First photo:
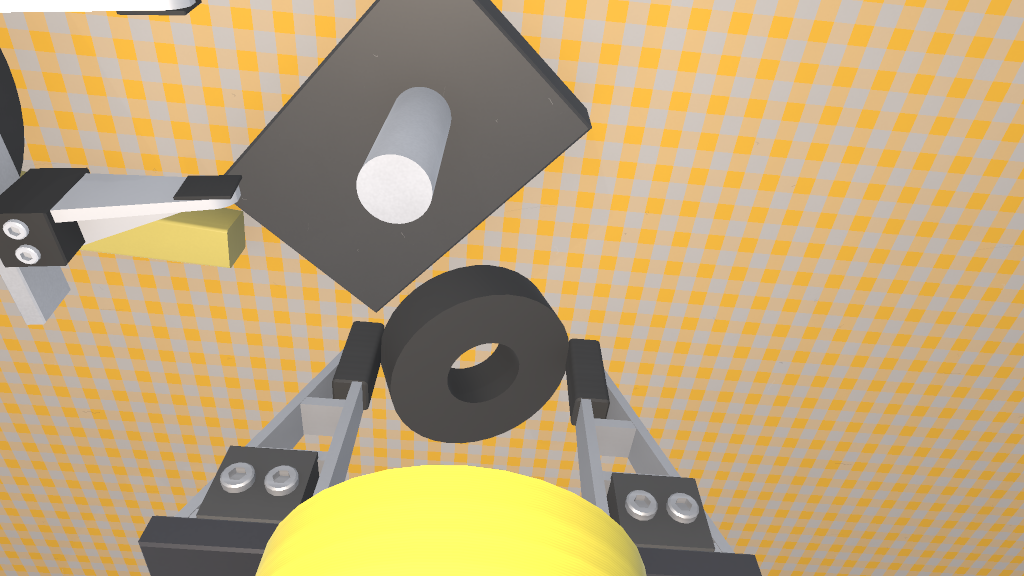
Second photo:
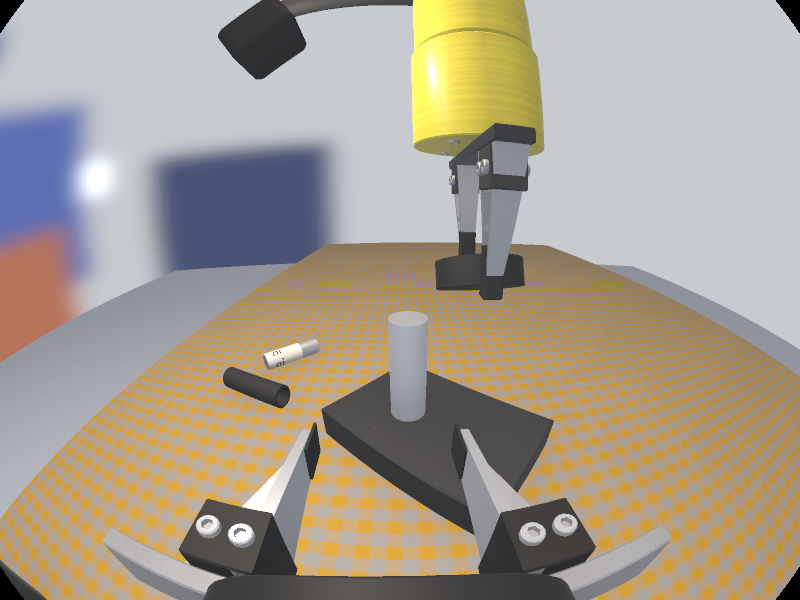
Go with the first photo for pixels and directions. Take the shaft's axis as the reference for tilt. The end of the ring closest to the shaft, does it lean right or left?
It leans left.
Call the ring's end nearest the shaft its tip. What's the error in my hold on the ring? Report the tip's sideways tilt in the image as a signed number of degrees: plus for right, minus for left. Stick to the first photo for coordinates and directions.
-20°
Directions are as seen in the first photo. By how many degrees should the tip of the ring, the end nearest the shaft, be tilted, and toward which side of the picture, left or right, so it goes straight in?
20° to the right
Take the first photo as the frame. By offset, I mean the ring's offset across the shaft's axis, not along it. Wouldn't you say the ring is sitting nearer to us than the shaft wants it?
No
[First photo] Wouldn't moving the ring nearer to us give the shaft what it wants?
Yes
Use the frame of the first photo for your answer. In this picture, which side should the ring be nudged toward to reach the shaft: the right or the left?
It should be nudged toward the left.
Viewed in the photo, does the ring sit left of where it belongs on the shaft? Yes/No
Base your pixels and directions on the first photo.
No
